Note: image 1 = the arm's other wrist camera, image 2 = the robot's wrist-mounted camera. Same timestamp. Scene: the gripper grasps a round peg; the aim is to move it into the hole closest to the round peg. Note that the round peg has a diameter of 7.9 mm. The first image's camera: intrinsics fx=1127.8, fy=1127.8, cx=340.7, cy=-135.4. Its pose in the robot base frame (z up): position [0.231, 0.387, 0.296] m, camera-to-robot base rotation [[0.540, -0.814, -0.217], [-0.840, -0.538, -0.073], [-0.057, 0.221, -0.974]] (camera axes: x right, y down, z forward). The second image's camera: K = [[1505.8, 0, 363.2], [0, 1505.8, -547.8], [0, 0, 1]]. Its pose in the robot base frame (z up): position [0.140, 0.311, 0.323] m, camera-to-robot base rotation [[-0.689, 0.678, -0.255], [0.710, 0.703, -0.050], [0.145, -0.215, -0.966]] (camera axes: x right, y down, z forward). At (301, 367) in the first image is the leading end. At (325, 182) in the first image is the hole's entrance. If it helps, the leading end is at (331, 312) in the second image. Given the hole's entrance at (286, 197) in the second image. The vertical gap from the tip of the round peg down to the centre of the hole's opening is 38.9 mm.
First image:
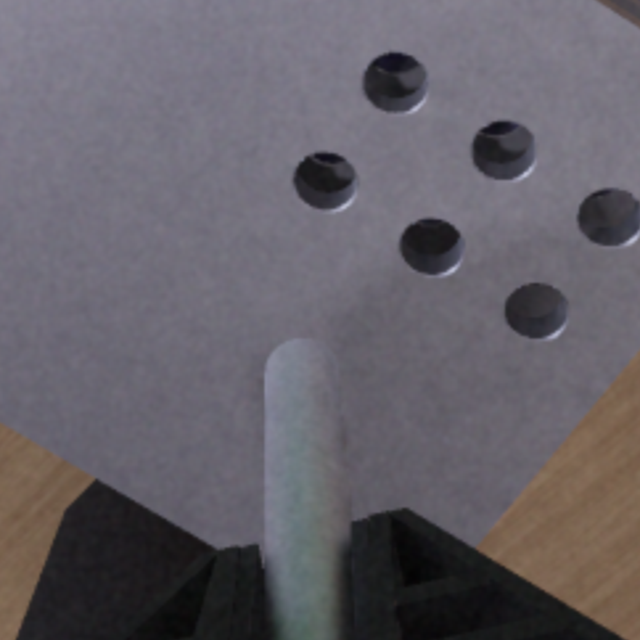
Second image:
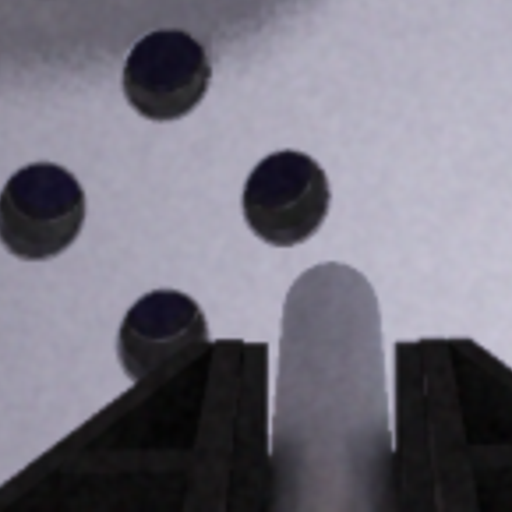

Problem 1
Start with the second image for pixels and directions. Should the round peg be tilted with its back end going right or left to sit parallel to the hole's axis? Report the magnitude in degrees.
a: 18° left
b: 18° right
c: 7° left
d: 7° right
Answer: d

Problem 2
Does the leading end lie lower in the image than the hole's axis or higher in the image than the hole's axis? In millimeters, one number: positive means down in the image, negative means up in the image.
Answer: -1
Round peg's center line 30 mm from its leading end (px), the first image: (312, 595)
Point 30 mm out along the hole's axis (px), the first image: (306, 311)
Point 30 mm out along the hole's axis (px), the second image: (319, 288)
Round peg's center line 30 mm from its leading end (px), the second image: (331, 484)
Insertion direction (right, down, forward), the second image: [-0.15, 0.22, 0.97]
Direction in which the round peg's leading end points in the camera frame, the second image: [-0.02, 0.21, 0.98]
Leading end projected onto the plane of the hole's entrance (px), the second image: (285, 189)
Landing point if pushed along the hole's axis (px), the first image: (326, 188)
